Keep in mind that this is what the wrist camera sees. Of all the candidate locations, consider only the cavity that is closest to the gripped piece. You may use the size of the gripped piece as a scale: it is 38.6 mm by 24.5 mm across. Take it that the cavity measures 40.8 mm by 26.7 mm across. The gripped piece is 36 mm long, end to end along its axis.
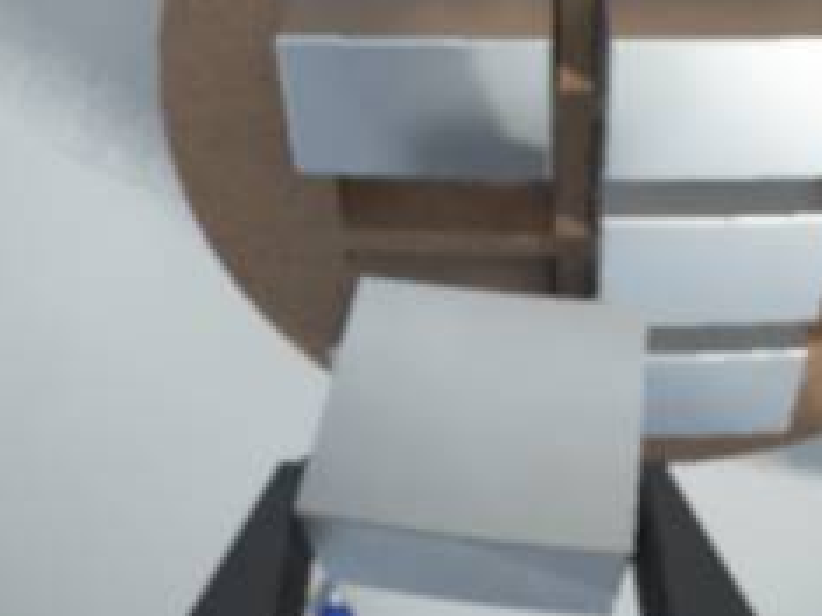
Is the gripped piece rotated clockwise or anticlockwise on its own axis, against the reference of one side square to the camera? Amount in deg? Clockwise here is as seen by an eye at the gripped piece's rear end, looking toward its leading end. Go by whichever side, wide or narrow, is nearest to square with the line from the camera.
5° anticlockwise
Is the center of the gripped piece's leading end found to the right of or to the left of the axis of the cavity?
right
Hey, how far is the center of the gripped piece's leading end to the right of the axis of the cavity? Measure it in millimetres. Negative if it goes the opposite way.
+12.2
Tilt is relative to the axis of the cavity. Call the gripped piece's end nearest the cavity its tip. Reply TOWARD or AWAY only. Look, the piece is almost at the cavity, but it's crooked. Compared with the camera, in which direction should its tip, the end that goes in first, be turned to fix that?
AWAY
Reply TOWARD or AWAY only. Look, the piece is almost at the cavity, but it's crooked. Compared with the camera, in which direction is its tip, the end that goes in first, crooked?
TOWARD
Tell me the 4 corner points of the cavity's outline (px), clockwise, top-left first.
[326, 116], [558, 120], [556, 234], [342, 228]
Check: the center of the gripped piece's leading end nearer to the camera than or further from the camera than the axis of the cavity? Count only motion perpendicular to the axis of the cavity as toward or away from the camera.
nearer
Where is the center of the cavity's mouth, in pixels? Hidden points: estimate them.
[444, 178]
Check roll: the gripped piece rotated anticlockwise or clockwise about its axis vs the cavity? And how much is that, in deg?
2° clockwise
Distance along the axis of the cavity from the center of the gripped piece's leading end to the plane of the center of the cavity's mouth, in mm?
44.3 mm
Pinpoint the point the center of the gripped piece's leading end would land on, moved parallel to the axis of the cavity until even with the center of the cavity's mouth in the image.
[516, 152]
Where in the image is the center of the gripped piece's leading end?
[503, 339]
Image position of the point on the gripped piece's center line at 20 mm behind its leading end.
[482, 461]
